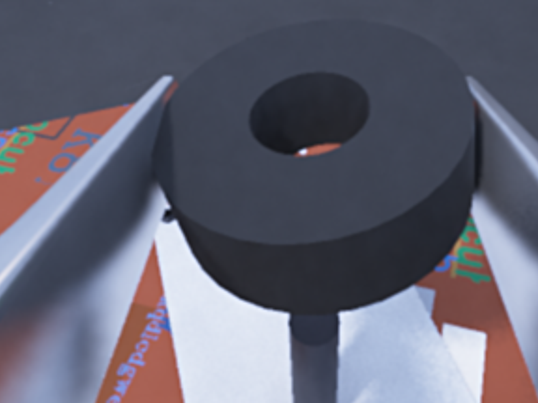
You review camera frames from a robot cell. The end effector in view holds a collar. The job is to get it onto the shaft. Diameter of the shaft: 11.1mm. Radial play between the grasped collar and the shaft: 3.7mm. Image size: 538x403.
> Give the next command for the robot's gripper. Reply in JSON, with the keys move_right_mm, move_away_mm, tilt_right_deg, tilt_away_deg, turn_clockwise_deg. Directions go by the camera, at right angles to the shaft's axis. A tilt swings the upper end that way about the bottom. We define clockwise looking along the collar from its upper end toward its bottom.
{"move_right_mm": -2.0, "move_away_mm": 0.8, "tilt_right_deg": 9, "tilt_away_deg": 0, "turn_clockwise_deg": 0}
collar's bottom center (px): (325, 184)
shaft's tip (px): (314, 321)
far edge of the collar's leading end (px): (324, 91)
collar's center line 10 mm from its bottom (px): (315, 141)
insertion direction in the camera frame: [0.00, 0.77, 0.64]
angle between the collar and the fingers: 72°
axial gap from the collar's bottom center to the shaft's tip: 43.8 mm
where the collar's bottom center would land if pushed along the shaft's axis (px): (323, 324)
